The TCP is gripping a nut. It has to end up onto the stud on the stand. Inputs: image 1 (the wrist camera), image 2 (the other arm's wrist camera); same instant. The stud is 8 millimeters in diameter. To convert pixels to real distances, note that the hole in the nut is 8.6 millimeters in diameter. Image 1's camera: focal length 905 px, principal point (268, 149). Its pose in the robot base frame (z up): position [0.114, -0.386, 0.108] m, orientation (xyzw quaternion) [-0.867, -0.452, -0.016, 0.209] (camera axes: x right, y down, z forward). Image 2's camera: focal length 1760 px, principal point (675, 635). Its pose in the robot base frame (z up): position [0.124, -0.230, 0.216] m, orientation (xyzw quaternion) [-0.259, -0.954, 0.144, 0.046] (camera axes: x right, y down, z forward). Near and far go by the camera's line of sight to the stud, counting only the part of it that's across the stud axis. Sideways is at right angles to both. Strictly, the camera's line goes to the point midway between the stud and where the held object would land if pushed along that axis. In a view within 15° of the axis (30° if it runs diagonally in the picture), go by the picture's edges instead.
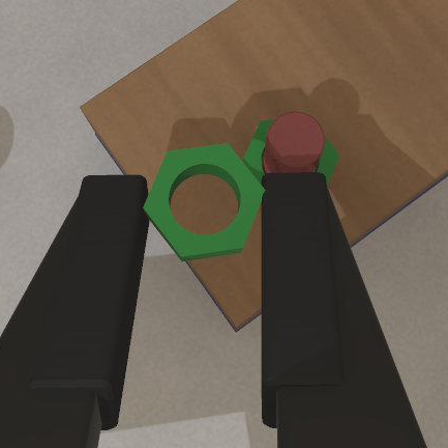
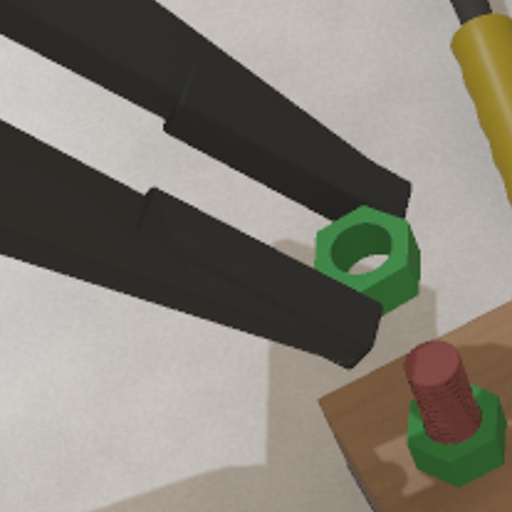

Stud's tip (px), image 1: (296, 139)
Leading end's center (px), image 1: (204, 207)
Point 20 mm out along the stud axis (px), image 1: (307, 96)
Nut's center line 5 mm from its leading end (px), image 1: (204, 201)
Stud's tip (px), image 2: (431, 361)
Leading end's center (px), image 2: (375, 279)
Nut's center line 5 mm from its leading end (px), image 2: (365, 256)
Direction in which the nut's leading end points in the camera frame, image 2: [0.12, 0.44, 0.89]
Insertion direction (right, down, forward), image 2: [0.10, 0.48, 0.87]
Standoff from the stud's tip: 2 mm
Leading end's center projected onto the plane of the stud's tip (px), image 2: (379, 291)
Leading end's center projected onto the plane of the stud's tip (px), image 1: (204, 210)
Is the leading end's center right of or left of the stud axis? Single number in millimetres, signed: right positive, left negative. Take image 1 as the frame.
-12
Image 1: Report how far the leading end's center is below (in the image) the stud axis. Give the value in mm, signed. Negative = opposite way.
+10
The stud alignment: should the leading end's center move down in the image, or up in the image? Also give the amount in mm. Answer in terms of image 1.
10 mm up
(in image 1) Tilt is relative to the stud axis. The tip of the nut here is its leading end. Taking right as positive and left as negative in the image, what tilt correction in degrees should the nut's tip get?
3°
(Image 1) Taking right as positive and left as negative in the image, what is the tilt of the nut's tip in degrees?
-3°
